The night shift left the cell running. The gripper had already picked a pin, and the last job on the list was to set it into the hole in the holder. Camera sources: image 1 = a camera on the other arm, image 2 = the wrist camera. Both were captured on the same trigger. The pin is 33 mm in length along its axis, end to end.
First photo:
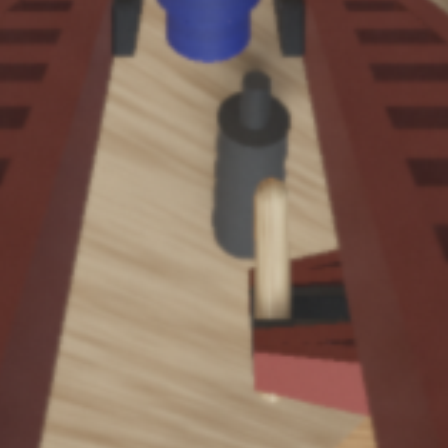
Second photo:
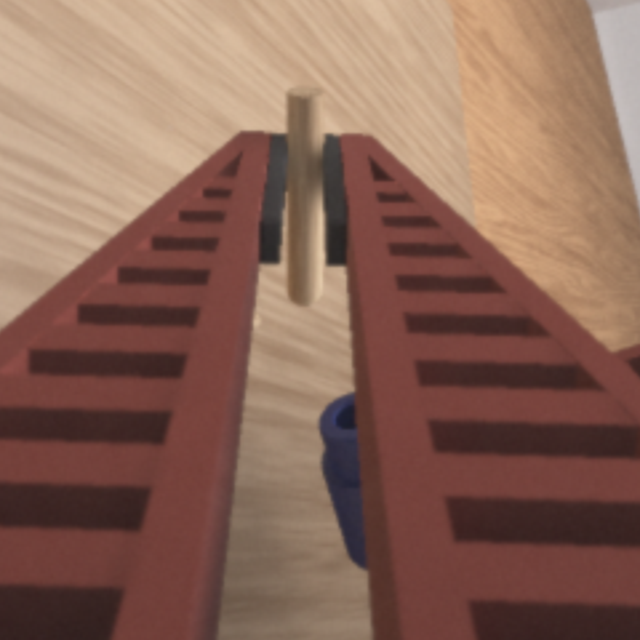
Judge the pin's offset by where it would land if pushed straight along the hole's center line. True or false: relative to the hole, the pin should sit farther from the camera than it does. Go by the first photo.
False

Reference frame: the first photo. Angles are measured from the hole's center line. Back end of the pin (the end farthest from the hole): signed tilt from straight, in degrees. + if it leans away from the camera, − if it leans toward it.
-16°

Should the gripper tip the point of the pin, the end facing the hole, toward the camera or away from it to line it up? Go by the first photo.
Toward the camera

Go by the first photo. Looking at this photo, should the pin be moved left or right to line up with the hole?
It should be moved left.
